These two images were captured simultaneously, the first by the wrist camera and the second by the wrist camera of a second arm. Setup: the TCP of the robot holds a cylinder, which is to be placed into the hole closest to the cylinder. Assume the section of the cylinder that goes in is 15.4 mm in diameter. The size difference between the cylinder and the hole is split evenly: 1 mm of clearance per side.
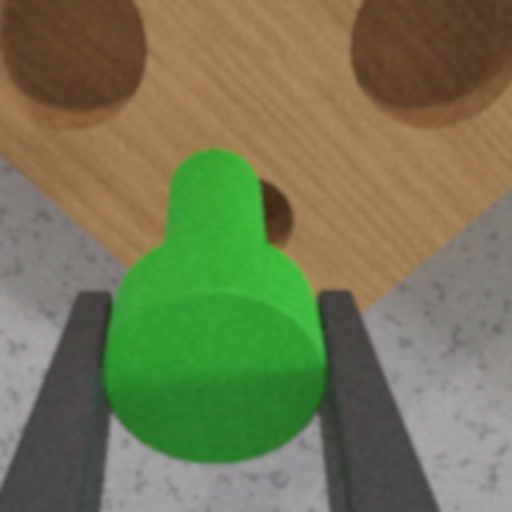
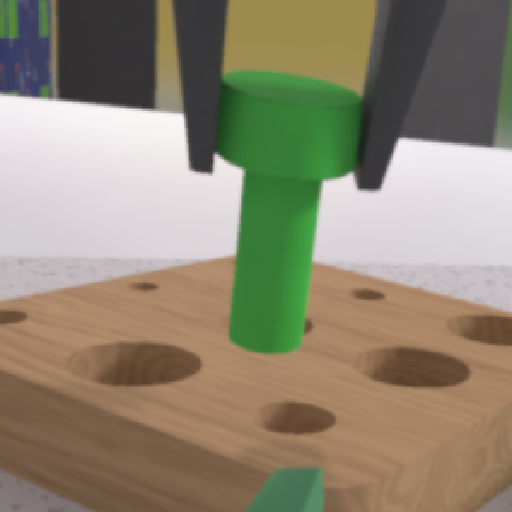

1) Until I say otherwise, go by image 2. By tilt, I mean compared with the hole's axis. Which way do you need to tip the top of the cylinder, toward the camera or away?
away
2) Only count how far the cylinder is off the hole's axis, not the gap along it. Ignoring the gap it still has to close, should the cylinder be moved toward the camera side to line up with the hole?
Yes
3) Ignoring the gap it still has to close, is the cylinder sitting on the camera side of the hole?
No
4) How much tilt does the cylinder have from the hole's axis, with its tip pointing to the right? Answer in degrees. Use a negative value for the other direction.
-3
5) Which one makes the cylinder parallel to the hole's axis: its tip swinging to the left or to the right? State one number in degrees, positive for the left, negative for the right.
-3
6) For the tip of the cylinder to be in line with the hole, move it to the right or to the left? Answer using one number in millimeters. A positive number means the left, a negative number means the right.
-7
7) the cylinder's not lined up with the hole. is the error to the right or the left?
to the left
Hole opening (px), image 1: [247, 221]
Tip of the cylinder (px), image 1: [214, 191]
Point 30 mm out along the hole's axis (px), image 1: [246, 286]
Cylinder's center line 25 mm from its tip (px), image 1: [214, 266]
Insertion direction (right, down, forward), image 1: [0.05, -0.43, 0.90]
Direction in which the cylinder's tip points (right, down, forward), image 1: [0.01, -0.55, 0.84]
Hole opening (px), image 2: [293, 417]
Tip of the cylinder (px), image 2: [265, 337]
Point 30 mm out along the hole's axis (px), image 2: [302, 277]
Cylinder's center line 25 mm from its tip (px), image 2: [277, 226]
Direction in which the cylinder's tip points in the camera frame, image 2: [-0.19, 0.89, 0.41]
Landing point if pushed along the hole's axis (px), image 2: [262, 398]
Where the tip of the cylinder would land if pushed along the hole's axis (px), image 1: [217, 167]
